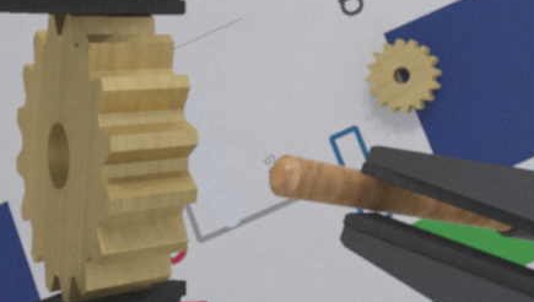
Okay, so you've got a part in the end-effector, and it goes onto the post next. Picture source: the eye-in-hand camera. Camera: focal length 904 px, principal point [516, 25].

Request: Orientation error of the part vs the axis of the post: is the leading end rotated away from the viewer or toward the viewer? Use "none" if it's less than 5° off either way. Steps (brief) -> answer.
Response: If it were straight, the part would be seen about 53° from end-on
It's seen about 69° from end-on
Its rear end leans 69 - 53 = 16° away from the viewer, so its leading end points toward the viewer
So: toward

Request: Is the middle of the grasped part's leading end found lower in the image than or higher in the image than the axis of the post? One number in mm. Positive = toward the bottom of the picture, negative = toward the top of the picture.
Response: -0.1

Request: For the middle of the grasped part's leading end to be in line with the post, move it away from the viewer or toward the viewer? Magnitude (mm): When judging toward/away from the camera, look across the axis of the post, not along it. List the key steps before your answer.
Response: Leading end at [139, 148], post at [277, 174]
Gap along the axis ≈ 16.4 mm
Pushed straight on, it lands at [244, 167]
Its miss has a component of 33.4 px away from the viewer
Scale that way ≈ 5.53 px/mm
Offset = 33.4 / 5.53 = 6.0 mm
So: 6.0 mm toward

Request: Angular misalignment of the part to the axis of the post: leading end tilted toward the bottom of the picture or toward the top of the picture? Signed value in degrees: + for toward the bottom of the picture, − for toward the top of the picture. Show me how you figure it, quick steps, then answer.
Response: Leading end at [139, 148]
10 mm back along its center line: [46, 156]
If it were straight, that would be at [60, 134]
The difference has a component of 25.2 px toward the bottom of the picture
At about 9.57 px/mm, that's 25.2 / 9.57 = 2.6 mm
Its rear end leans asin(2.6 / 10) = 15° that way, so its leading end points toward the top of the picture
So: -15
